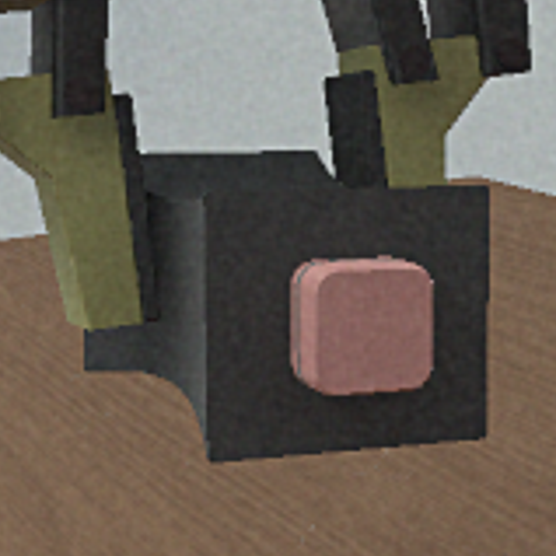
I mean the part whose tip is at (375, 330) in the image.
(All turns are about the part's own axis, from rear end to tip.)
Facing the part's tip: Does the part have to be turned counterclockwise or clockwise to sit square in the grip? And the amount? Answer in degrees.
5.5° counterclockwise

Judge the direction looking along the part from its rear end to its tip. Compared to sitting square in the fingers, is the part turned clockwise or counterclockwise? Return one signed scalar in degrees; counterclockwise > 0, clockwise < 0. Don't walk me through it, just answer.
5.5

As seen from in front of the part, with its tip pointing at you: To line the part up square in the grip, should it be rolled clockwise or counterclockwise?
Counterclockwise

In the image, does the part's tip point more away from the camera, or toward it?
Toward
